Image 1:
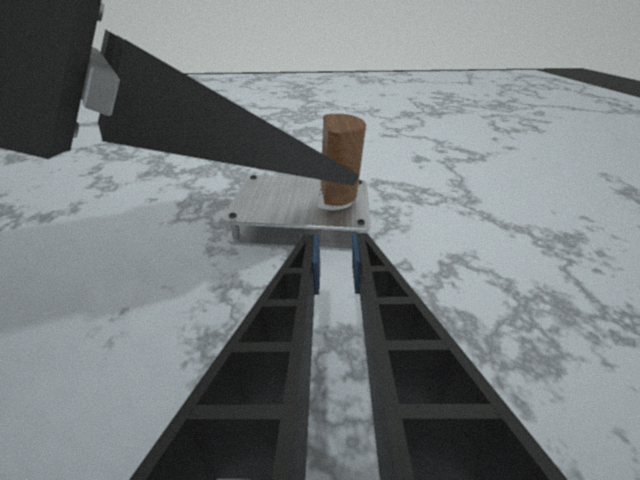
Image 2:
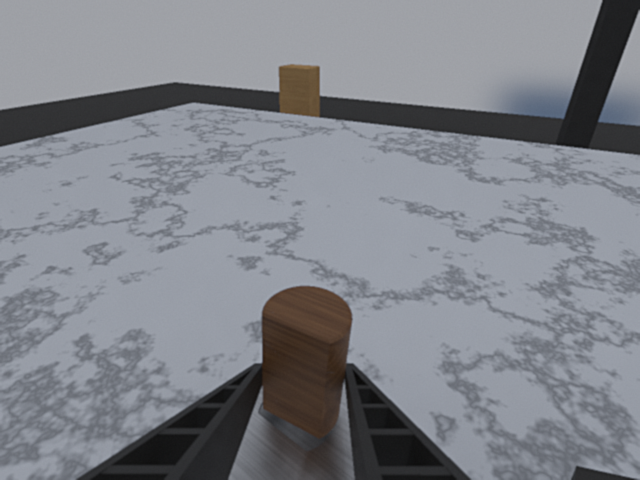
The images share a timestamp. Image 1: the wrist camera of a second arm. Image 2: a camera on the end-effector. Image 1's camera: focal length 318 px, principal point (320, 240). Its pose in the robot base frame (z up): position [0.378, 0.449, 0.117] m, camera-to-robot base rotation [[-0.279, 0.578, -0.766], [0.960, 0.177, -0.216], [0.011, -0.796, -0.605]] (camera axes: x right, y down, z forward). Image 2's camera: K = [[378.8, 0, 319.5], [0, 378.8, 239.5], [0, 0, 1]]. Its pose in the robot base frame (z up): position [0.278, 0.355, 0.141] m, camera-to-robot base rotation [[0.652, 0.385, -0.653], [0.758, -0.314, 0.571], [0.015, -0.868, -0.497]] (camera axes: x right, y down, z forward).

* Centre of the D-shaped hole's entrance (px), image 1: (331, 197)
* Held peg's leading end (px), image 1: (334, 194)
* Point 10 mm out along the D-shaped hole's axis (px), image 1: (332, 183)
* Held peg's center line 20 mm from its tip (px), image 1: (337, 164)
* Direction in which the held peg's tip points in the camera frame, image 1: [-0.04, 0.77, 0.64]
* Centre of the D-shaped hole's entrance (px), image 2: (296, 414)
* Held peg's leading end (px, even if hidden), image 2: (301, 407)
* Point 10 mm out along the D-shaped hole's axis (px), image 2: (295, 396)
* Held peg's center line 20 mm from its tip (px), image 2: (303, 369)
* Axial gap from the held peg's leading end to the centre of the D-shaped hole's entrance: 3 mm
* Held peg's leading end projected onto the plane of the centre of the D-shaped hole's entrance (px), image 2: (301, 412)
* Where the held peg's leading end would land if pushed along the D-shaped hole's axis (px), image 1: (334, 198)
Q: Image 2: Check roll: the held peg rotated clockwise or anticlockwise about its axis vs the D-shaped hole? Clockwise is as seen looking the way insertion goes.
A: Anticlockwise
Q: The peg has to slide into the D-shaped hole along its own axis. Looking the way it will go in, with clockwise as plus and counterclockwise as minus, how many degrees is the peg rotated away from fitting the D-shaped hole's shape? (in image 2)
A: -10°
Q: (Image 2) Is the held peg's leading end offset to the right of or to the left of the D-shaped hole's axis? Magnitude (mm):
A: 2 mm right
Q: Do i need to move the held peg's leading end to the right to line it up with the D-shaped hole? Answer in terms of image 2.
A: No
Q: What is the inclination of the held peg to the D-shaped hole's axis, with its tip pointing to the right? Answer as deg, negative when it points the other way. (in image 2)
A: -3
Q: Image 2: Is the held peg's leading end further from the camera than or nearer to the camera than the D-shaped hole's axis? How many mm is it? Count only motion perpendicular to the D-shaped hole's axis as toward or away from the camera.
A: 1 mm further
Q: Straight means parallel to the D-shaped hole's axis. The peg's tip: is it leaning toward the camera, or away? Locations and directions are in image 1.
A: away
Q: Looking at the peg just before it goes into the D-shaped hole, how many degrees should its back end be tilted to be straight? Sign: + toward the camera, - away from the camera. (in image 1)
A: -2°
